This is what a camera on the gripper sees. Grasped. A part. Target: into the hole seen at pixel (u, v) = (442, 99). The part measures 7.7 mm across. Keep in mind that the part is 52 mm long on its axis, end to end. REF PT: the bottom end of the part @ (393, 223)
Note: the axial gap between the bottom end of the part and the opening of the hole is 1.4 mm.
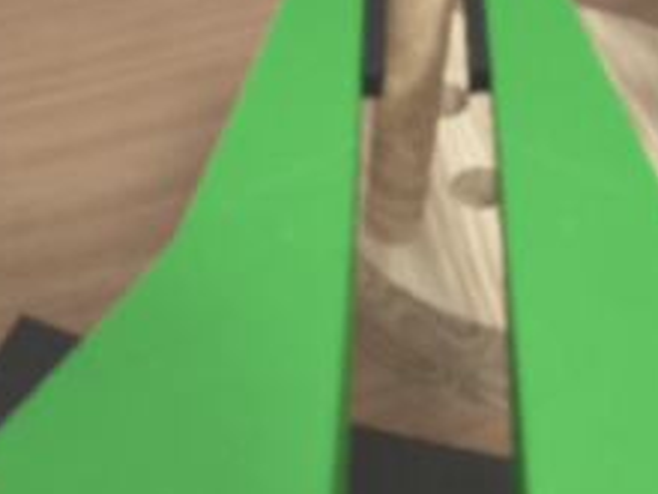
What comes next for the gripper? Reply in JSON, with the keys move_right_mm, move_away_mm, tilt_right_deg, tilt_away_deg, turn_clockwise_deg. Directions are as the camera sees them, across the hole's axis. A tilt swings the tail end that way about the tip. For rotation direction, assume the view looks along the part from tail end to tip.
{"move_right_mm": 4.3, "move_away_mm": 25.5, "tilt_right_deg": 0, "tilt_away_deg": 0, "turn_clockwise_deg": 0}

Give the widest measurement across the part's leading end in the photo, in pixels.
60 px

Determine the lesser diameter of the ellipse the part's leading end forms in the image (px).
44 px

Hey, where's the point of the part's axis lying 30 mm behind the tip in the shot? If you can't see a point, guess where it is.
(411, 70)

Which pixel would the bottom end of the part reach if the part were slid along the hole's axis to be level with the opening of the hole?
(392, 229)

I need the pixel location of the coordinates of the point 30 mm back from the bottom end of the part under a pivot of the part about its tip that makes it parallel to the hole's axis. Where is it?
(411, 70)

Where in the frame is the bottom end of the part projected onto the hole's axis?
(443, 92)
